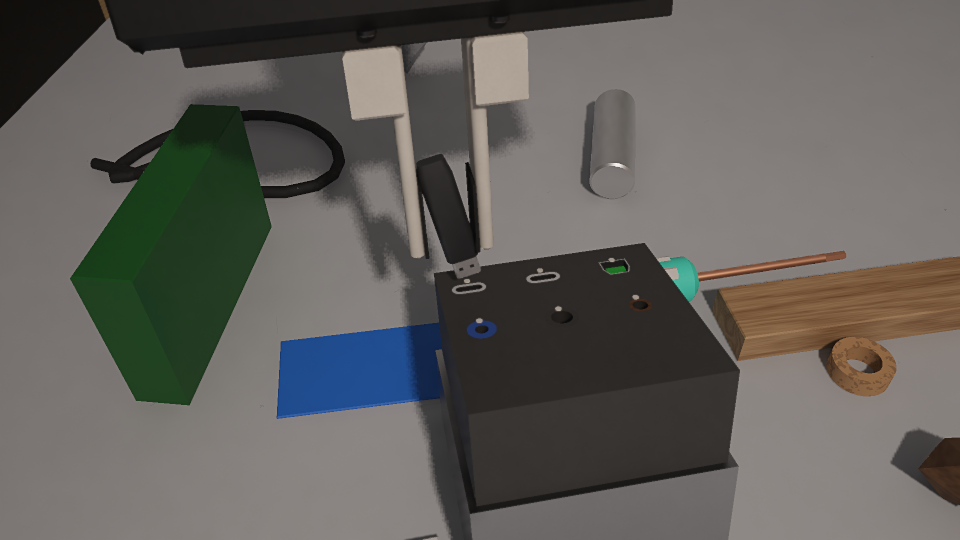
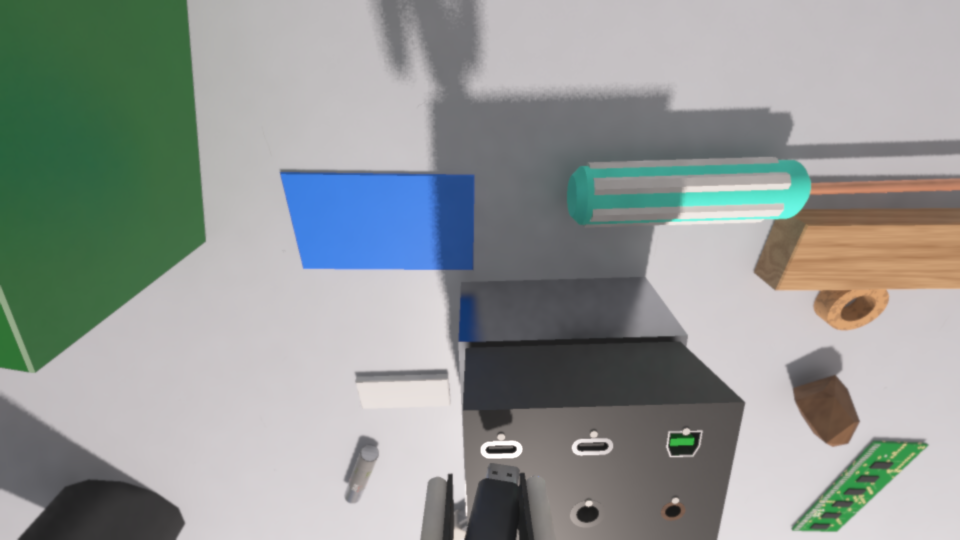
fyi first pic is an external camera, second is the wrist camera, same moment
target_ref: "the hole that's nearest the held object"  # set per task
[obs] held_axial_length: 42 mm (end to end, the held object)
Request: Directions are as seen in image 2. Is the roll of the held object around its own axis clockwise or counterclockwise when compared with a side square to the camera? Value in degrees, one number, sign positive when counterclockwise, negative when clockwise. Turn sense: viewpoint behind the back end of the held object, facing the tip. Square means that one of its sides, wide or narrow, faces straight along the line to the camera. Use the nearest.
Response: 7
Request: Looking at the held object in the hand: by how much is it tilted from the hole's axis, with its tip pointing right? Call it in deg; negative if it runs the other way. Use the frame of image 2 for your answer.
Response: 12
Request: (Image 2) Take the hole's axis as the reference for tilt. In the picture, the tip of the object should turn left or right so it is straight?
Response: left
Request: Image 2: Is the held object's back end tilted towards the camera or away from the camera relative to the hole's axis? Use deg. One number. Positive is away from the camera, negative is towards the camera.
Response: -2
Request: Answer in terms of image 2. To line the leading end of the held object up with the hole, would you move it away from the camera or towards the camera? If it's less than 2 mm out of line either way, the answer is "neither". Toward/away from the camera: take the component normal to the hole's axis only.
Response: neither
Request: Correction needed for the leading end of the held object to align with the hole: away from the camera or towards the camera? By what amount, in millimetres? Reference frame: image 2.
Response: towards, 0.6 mm
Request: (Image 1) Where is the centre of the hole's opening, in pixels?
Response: [469, 288]
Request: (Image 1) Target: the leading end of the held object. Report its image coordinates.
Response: [469, 274]
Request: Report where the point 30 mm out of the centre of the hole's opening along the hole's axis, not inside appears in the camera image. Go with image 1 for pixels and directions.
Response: [462, 206]
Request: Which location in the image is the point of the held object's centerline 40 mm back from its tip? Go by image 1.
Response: [431, 165]
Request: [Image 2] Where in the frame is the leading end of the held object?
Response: [503, 467]
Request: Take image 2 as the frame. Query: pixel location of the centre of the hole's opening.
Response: [501, 449]
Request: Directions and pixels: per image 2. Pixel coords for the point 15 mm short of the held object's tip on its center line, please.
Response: [494, 518]
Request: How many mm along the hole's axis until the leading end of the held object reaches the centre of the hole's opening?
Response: 5.8 mm
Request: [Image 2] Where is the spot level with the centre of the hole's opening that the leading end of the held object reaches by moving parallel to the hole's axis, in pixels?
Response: [502, 451]
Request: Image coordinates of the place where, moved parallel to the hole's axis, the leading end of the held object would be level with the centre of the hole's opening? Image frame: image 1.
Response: [470, 289]
